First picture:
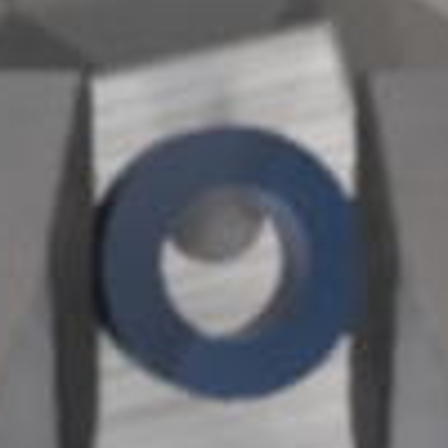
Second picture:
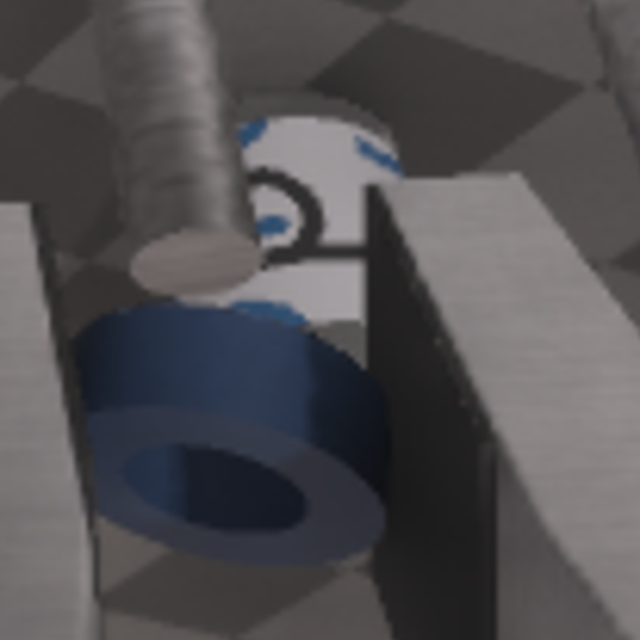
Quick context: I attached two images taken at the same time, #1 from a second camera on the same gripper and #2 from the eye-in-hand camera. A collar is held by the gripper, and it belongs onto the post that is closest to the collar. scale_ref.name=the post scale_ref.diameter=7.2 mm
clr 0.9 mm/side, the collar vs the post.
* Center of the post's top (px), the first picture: (212, 210)
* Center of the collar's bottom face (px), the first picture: (211, 258)
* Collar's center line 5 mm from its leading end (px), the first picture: (234, 261)
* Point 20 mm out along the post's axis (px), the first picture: (211, 216)
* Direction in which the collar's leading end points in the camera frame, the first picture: [-0.28, 0.14, 0.95]
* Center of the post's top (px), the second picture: (197, 264)
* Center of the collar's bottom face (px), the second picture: (227, 384)
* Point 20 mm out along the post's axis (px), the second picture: (263, 638)
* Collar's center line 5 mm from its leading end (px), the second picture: (215, 477)
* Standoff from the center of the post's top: 8.4 mm
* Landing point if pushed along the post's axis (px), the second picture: (201, 237)
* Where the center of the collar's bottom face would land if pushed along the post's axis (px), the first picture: (211, 253)
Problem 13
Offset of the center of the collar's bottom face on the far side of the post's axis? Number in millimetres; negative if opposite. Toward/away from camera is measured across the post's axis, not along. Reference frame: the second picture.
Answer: -2.8
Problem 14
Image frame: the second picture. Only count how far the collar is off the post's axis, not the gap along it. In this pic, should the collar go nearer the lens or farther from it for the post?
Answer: Farther
